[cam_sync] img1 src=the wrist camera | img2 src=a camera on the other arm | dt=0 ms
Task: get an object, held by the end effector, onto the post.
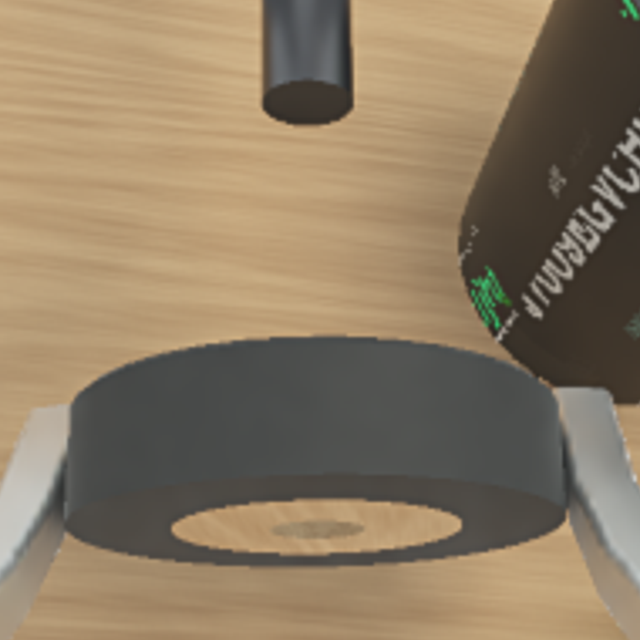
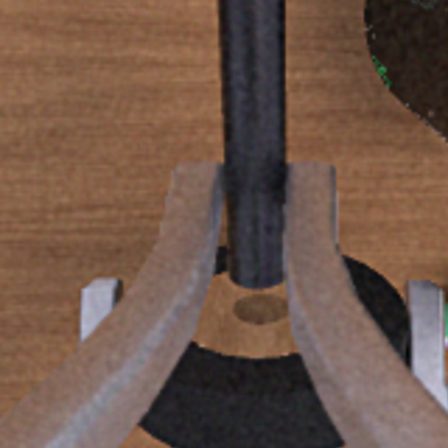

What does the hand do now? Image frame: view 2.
Shift the object 26.2 mm to the near side. Then slide it straight on.
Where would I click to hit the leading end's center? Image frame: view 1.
(316, 414)
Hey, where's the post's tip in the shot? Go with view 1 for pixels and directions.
(307, 104)
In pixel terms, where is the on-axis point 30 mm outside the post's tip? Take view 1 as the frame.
(312, 414)
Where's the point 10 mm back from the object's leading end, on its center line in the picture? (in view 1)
(317, 503)
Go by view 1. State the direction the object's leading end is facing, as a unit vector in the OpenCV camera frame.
[-0.02, -0.96, 0.28]
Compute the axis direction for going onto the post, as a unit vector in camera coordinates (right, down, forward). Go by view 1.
[-0.03, -0.97, 0.25]
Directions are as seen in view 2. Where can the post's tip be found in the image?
(258, 273)
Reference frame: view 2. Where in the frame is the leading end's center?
(261, 308)
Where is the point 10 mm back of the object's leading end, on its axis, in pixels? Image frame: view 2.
(262, 355)
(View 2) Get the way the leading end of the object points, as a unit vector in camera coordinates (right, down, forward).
[0.00, -0.92, -0.40]
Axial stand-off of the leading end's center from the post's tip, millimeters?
23.4 mm
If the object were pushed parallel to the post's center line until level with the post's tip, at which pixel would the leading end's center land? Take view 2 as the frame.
(258, 192)
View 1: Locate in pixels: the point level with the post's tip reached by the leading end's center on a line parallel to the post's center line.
(313, 218)
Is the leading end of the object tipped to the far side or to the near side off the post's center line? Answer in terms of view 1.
Far side
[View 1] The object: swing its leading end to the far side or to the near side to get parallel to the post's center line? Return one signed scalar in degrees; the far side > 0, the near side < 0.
-1.7
